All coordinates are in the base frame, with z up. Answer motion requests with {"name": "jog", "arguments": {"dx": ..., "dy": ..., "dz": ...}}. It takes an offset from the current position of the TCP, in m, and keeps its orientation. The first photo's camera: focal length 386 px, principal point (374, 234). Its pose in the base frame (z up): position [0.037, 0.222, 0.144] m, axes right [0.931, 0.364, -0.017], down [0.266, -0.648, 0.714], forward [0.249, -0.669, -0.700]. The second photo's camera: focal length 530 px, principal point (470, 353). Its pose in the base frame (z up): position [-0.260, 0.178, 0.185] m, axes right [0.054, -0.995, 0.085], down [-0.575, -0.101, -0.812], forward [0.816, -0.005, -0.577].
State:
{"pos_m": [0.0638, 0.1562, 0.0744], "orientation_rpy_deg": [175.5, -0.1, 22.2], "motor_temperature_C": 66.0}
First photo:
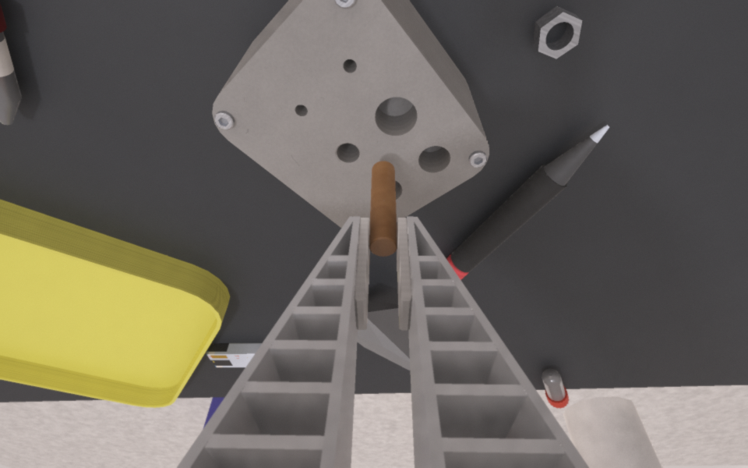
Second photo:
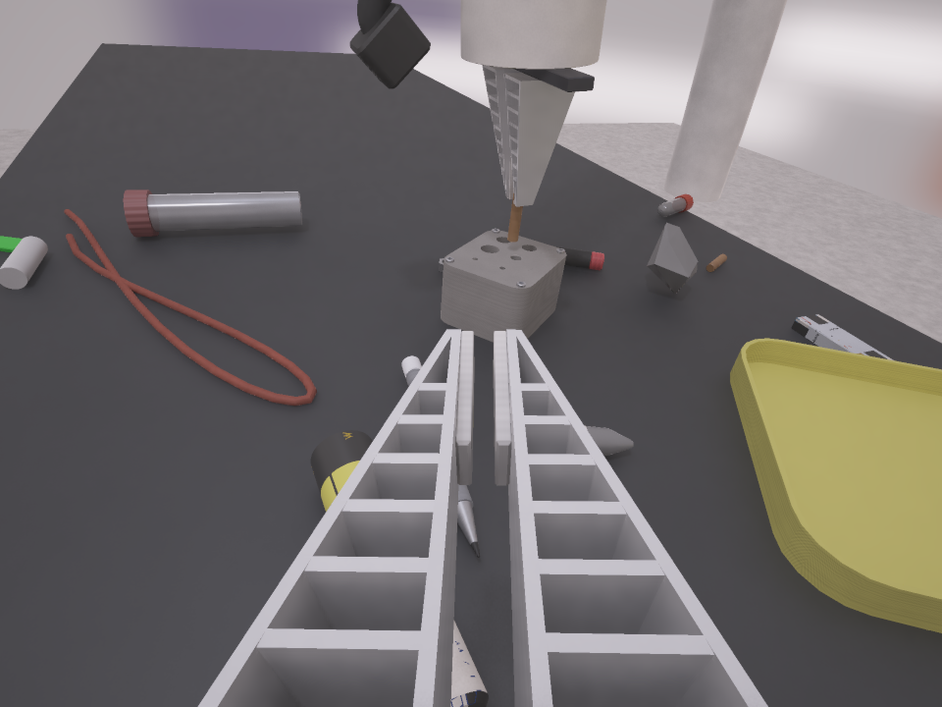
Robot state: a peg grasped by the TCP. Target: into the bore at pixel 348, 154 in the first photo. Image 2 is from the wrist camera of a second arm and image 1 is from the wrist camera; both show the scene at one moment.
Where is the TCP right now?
[0.0638, 0.1562, 0.0744]
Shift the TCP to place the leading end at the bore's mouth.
{"name": "jog", "arguments": {"dx": -0.0106, "dy": -0.0032, "dz": -0.0069}}
